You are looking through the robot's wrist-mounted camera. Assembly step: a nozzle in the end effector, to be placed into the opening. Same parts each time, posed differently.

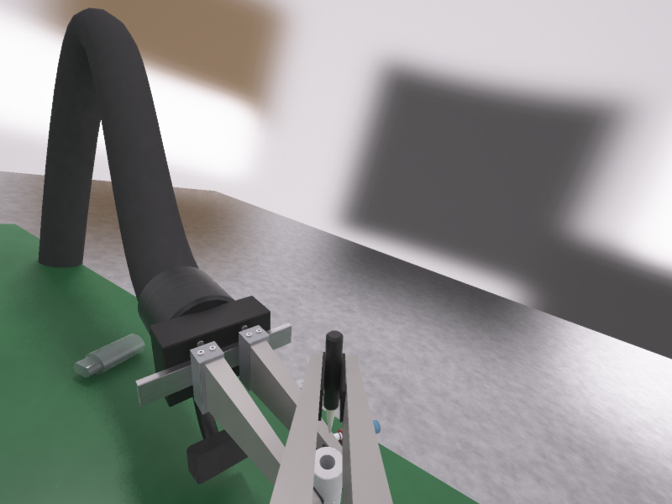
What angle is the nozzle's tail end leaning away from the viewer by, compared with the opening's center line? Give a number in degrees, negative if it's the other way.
-3
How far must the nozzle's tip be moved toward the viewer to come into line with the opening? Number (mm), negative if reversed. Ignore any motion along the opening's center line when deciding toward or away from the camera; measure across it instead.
-1.6
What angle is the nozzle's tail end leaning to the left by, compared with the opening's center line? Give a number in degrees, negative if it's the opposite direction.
2
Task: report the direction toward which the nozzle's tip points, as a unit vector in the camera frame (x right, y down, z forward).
[-0.04, 0.92, 0.38]

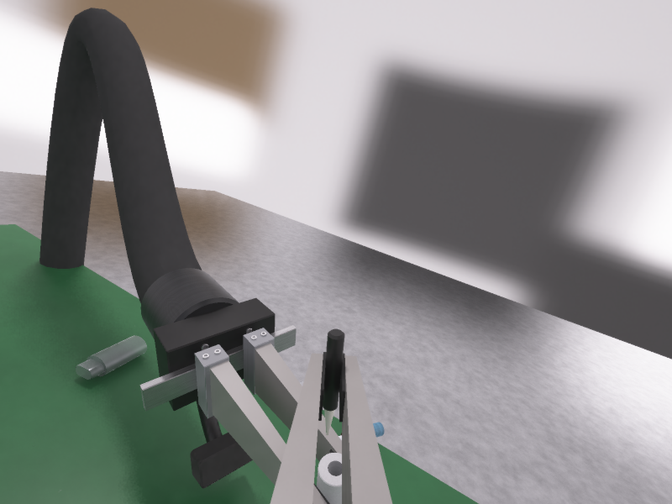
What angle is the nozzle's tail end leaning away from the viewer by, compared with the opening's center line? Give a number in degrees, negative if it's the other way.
0
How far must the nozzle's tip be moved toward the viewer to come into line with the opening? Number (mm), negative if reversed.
-0.8
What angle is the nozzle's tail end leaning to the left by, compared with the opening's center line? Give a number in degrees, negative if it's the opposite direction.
0
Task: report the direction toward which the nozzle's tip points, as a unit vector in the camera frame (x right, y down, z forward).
[-0.08, 0.94, 0.34]

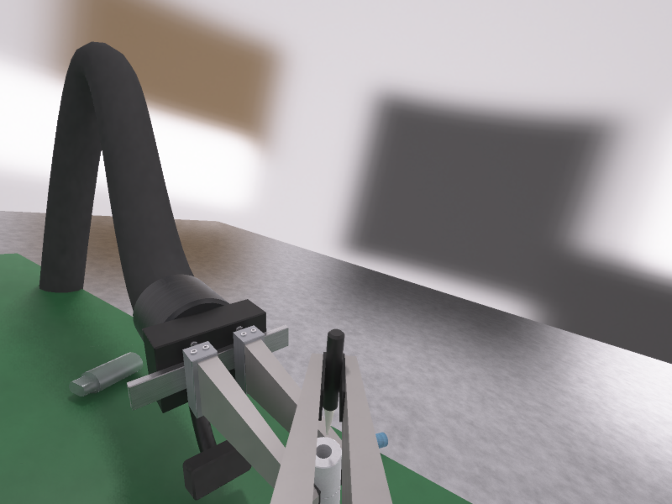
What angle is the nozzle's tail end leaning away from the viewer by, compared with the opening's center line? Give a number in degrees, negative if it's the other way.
-4
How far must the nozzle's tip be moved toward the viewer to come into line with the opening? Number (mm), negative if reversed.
0.7
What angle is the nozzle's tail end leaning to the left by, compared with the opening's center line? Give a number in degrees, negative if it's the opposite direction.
-3
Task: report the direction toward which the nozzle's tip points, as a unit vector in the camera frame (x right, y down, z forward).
[-0.08, 0.94, 0.34]

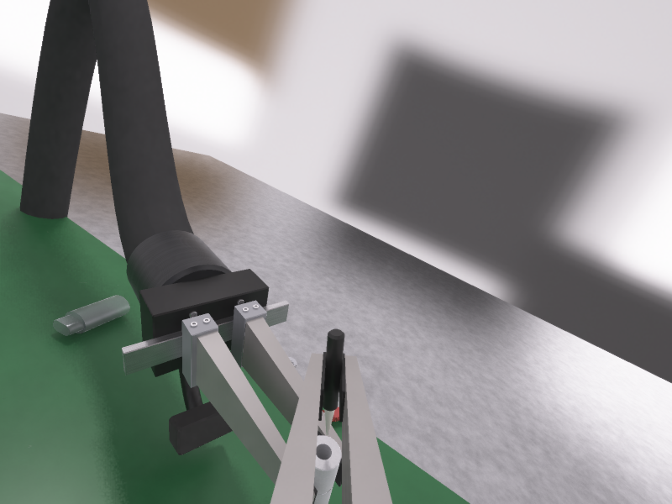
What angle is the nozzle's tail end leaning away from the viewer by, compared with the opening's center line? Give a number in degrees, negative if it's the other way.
2
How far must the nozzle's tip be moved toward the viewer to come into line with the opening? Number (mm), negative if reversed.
1.6
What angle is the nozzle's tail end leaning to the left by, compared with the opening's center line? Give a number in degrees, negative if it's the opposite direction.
7
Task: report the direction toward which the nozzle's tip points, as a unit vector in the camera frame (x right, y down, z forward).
[-0.08, 0.94, 0.34]

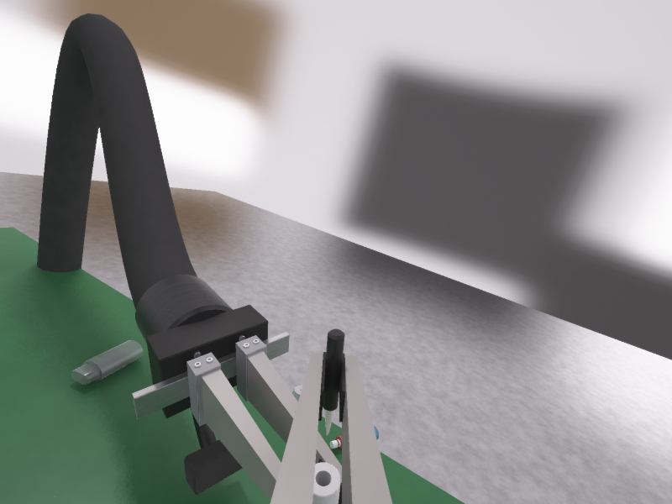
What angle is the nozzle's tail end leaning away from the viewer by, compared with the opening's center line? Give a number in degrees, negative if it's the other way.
0
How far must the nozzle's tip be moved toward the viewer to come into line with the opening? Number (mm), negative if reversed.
0.0
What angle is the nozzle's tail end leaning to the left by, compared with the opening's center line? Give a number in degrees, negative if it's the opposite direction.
0
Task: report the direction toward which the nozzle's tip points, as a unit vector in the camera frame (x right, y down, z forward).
[-0.08, 0.94, 0.34]

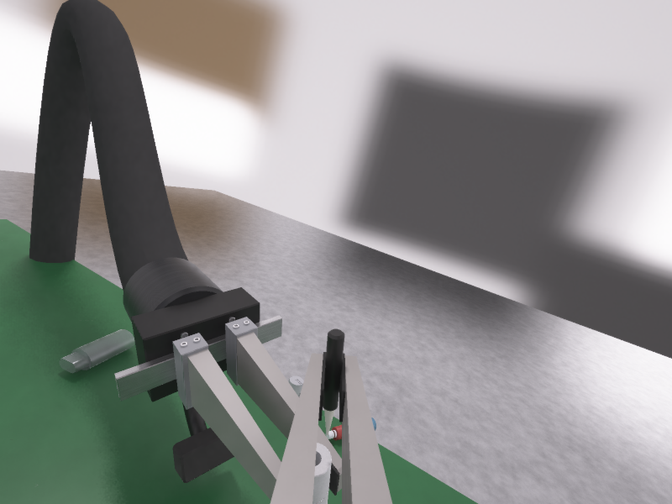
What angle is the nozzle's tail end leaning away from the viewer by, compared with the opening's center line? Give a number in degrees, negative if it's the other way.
0
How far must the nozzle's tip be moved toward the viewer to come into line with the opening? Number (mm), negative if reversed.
4.2
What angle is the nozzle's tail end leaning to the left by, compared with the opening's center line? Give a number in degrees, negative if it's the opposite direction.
0
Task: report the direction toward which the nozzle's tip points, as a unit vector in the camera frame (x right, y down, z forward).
[-0.08, 0.94, 0.34]

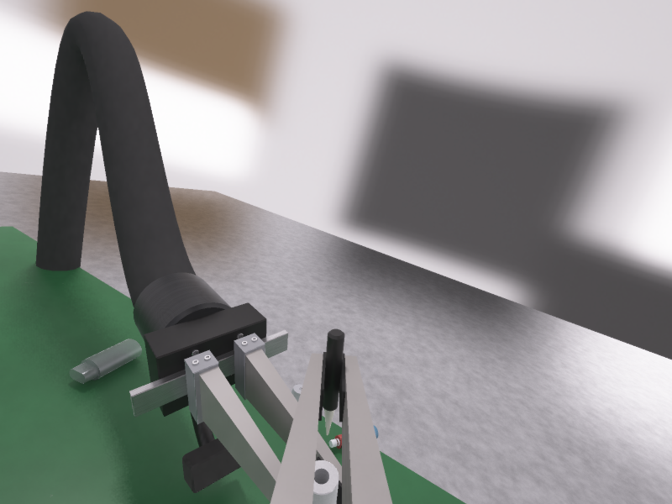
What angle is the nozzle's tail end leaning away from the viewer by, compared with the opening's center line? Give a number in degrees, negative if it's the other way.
0
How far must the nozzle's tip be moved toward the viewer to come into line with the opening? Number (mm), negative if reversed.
0.7
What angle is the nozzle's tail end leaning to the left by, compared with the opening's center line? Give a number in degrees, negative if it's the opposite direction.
0
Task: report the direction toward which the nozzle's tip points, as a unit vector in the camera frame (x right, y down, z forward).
[-0.08, 0.94, 0.34]

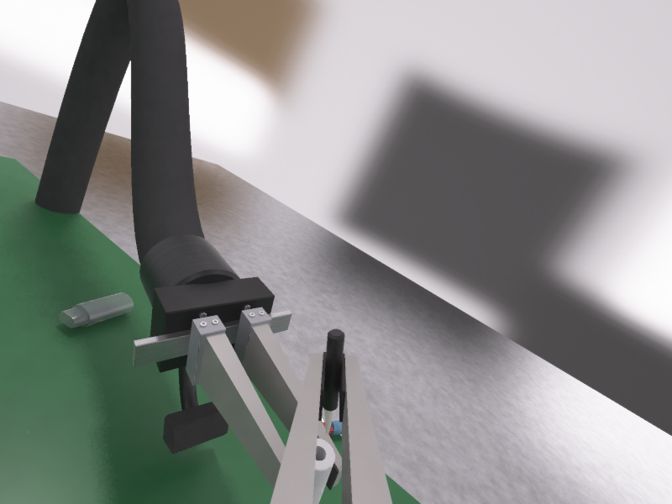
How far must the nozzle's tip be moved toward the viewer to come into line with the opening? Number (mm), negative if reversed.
-5.2
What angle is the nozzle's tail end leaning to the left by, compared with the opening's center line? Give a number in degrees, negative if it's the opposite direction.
10
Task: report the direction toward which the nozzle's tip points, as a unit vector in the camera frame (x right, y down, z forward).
[-0.08, 0.94, 0.34]
